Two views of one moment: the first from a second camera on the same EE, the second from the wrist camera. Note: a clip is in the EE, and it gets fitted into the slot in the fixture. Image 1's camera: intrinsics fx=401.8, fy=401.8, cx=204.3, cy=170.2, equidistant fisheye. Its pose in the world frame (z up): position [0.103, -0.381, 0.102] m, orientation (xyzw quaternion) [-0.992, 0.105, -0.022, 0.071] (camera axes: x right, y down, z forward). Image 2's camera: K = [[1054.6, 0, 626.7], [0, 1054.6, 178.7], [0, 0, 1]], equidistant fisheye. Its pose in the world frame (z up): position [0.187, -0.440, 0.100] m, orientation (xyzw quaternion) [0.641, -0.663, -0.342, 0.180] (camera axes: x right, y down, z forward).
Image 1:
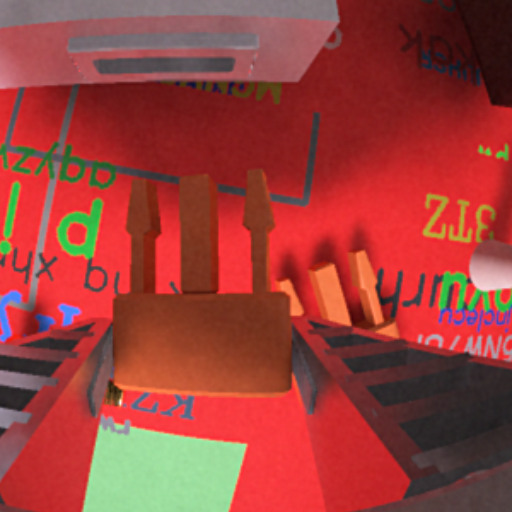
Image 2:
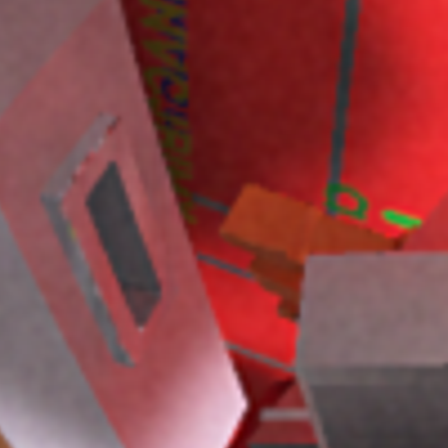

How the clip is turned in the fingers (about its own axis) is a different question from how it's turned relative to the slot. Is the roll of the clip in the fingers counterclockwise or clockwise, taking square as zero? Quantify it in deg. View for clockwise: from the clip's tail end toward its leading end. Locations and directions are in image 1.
Counterclockwise, 14 degrees
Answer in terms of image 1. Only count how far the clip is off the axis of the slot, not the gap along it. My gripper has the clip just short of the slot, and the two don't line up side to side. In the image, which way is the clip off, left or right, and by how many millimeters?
Right, 6.4 mm
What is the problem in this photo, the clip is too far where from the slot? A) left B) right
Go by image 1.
B
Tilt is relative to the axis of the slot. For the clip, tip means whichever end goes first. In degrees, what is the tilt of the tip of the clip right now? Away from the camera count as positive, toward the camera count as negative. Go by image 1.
+8°
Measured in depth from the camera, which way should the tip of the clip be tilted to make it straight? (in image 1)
Toward the camera
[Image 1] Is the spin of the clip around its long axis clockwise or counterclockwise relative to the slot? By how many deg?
Counterclockwise, 15 degrees
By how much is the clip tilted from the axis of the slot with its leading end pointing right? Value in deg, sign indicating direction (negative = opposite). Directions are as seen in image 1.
0
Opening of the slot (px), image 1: (163, 65)
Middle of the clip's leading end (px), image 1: (199, 179)
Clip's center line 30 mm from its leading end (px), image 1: (201, 352)
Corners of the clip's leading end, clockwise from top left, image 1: (131, 179), (262, 168), (266, 179), (144, 188)
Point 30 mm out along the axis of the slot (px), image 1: (162, 227)
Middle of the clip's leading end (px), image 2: (265, 255)
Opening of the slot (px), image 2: (126, 250)
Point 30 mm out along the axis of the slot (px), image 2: (336, 306)
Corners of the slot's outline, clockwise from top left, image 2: (114, 156), (163, 293), (139, 334), (83, 199)
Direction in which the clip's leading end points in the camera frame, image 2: [-0.94, -0.30, 0.19]
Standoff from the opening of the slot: 21.6 mm
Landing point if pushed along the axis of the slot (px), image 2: (114, 215)
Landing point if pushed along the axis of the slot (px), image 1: (198, 65)
